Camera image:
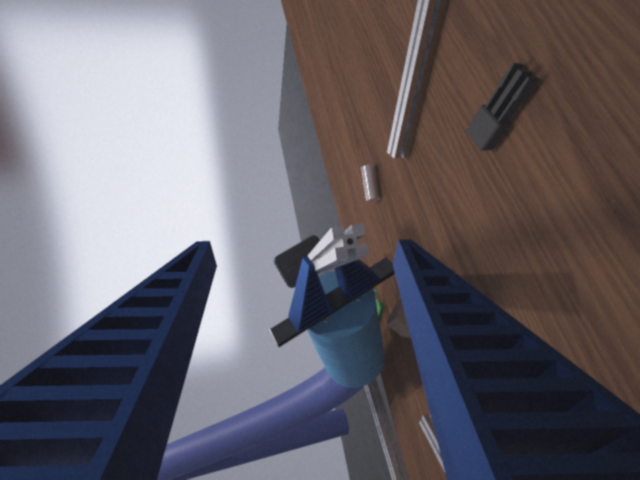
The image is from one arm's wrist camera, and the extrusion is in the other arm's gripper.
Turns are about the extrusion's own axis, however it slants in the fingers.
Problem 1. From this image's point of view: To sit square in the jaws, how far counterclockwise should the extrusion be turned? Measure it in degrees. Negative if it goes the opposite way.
22
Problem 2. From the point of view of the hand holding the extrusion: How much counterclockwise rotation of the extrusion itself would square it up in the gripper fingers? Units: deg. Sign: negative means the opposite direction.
-22
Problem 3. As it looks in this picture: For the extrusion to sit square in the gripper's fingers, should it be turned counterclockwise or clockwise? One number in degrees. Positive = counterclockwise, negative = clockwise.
22
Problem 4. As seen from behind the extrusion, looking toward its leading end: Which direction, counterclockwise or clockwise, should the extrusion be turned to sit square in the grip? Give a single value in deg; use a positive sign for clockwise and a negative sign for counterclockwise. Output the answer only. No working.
22
